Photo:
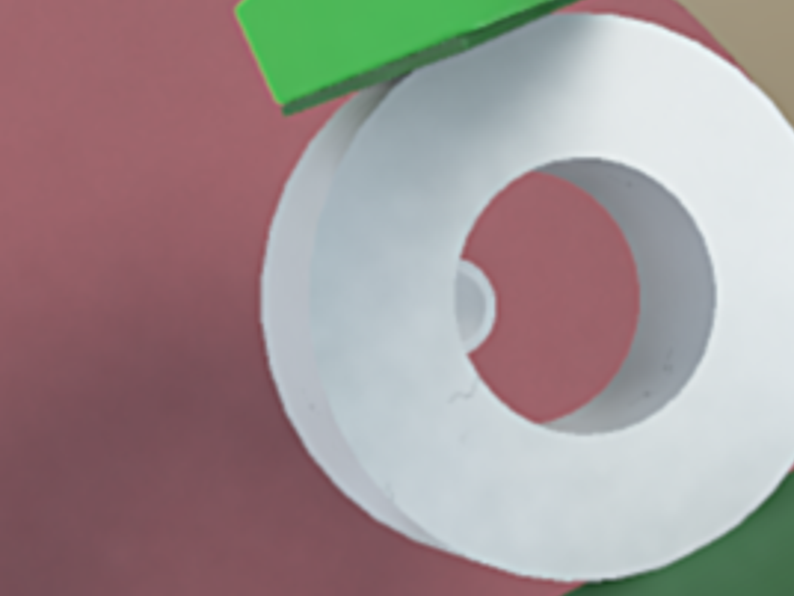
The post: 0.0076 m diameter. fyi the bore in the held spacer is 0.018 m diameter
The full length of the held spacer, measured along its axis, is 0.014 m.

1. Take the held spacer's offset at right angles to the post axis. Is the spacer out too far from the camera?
Yes
